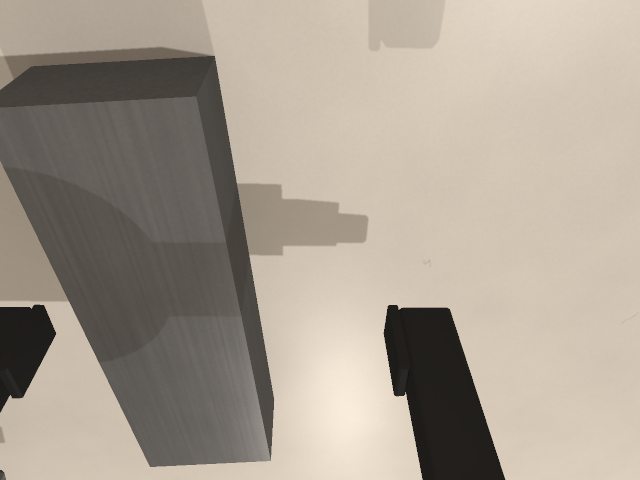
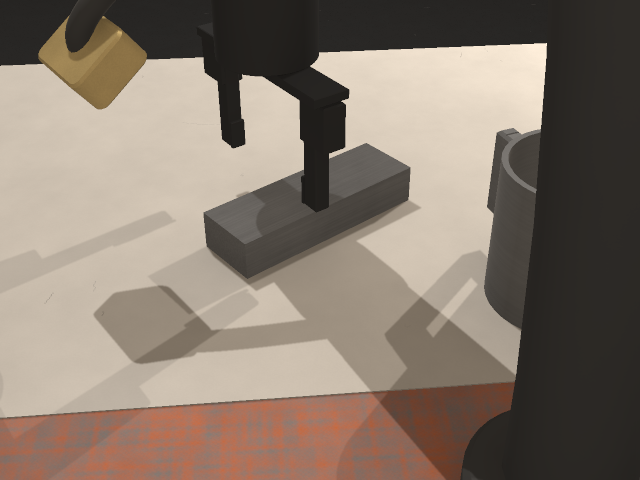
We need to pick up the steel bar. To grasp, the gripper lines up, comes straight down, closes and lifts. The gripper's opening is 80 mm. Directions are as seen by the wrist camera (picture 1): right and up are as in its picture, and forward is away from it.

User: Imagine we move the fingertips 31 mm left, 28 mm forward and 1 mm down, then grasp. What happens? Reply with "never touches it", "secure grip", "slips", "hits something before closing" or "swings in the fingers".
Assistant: secure grip
